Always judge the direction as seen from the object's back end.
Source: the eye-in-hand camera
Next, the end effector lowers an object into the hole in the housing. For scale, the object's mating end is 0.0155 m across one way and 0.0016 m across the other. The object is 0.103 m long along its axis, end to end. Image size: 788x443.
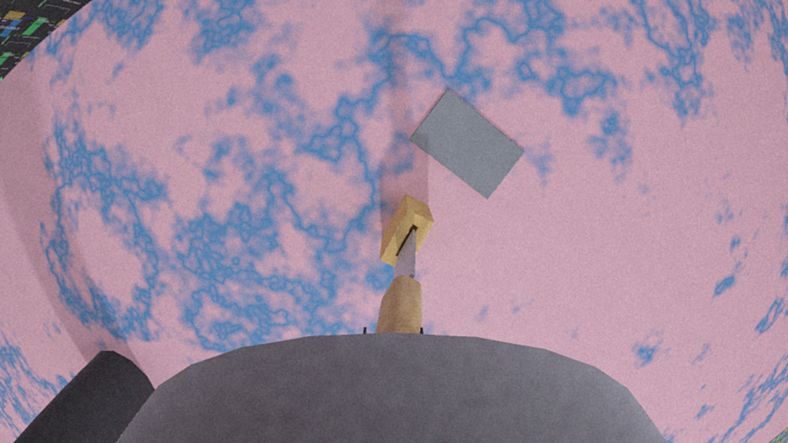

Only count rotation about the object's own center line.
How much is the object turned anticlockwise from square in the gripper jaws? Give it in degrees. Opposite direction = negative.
-27
